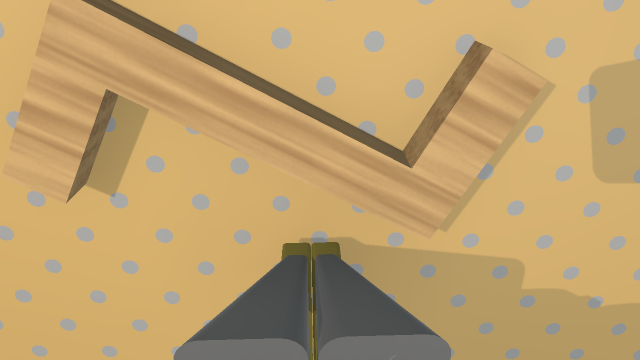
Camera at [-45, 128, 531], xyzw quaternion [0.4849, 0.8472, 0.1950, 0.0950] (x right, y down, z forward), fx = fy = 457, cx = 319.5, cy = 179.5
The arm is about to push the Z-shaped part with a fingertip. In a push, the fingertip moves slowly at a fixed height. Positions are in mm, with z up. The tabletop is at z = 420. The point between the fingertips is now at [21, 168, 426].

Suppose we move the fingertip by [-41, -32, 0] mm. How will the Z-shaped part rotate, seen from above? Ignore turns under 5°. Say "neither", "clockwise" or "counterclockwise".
counterclockwise

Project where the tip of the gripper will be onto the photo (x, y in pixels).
[283, 91]

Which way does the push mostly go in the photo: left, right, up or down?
up

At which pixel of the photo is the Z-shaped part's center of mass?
[268, 122]
